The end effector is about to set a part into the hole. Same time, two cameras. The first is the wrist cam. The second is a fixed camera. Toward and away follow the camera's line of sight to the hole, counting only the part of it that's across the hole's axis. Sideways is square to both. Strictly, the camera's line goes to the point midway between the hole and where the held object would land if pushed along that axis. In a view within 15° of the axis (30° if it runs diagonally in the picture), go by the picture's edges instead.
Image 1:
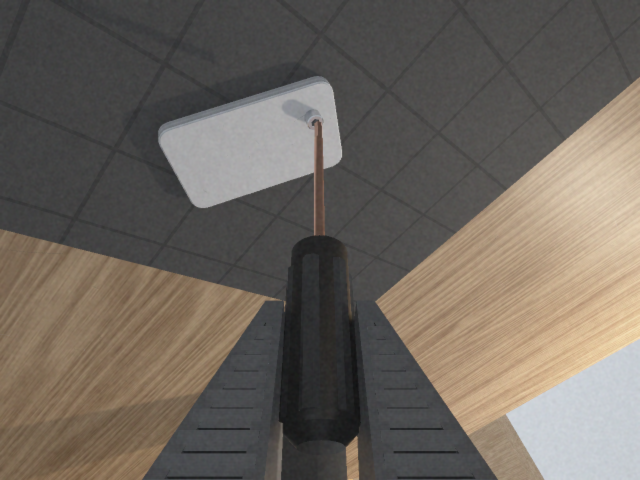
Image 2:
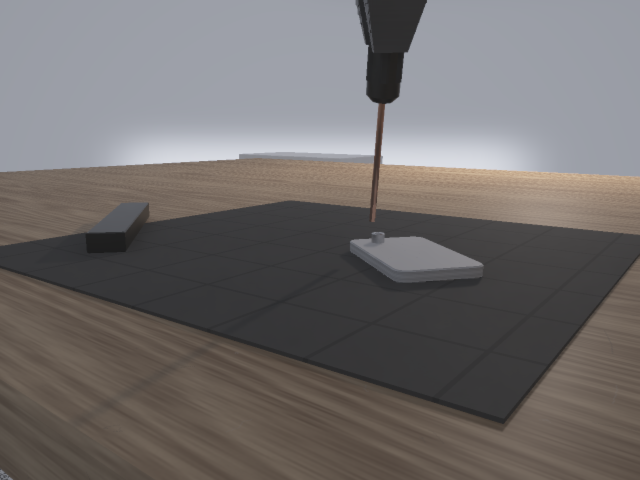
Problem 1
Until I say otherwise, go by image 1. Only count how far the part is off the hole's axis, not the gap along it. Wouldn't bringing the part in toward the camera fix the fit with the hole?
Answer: No
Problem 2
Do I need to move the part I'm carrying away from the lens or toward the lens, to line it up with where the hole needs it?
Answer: I need to move it away from the lens.
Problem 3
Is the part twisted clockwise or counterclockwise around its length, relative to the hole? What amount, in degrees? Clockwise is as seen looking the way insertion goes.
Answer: Hard to tell from this view: probably between 28 deg clockwise and 7 deg counterclockwise. I'd look again from closer, or from another side.
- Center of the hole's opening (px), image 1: [315, 123]
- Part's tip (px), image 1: [318, 124]
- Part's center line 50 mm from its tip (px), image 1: [319, 214]
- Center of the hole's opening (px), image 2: [378, 233]
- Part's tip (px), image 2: [372, 221]
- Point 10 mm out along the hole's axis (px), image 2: [378, 214]
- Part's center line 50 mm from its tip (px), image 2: [379, 128]
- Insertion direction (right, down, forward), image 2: [0.00, 0.98, 0.19]
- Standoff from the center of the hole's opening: 6.6 mm
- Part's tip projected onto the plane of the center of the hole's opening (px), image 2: [371, 233]
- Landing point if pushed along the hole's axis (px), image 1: [313, 115]
